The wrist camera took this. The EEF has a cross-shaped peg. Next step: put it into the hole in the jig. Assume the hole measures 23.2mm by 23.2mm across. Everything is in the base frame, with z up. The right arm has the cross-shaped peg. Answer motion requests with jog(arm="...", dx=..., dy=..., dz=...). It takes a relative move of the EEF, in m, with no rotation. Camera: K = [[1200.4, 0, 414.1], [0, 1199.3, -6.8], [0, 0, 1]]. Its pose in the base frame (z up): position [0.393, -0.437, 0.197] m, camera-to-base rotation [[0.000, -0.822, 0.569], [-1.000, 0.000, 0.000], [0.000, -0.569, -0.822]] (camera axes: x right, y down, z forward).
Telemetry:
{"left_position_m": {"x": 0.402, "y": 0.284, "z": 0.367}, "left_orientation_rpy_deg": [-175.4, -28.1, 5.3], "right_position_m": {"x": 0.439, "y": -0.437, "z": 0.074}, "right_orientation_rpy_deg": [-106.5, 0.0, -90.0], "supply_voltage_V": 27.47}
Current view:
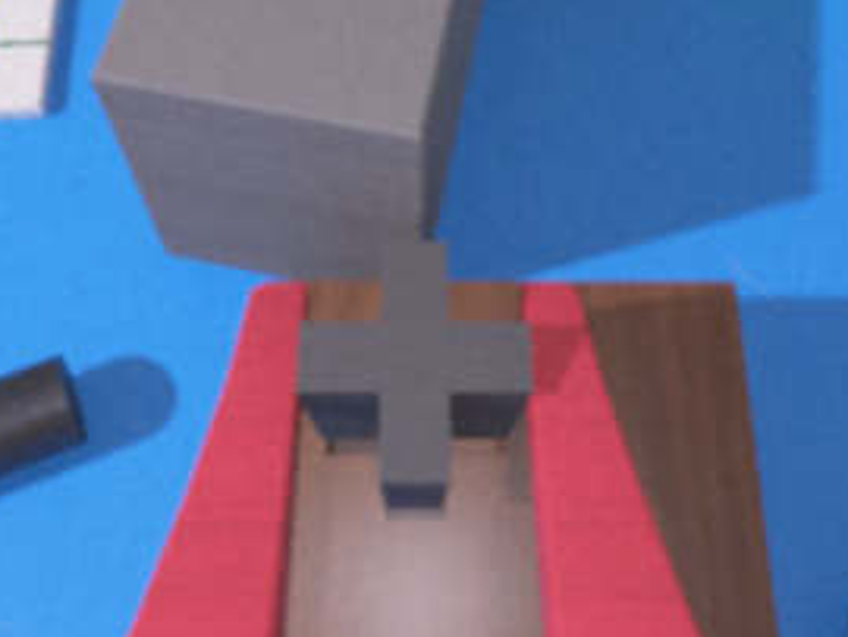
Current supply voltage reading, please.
27.47 V
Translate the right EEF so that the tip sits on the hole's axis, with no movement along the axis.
jog(arm="right", dx=0.000, dy=0.000, dz=0.000)
